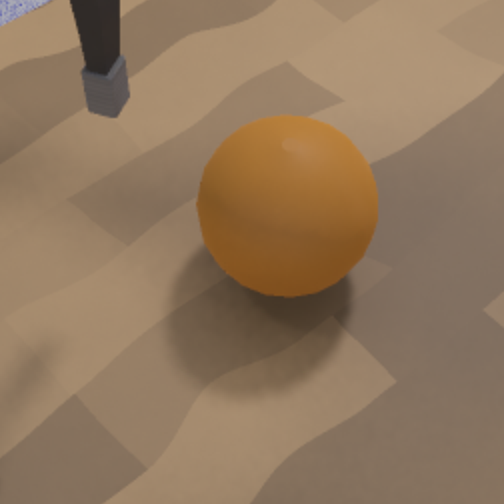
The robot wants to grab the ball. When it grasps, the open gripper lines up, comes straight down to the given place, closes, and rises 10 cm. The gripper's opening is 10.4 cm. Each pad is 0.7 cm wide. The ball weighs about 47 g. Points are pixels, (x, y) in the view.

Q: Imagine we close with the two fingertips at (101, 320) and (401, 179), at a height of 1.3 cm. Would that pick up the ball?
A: Yes
